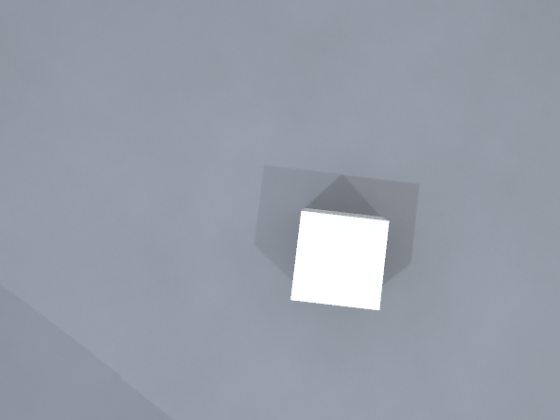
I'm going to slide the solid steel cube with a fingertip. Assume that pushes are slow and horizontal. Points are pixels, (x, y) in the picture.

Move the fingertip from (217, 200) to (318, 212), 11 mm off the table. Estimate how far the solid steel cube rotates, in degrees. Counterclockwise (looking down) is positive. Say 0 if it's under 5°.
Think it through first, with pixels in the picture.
In the picture, it goes mostly right.
The center of mass is at (339, 255).
The push's line passes above the center of mass.
Pushing right, above the center of mass, turns it clockwise.
Answer: -22
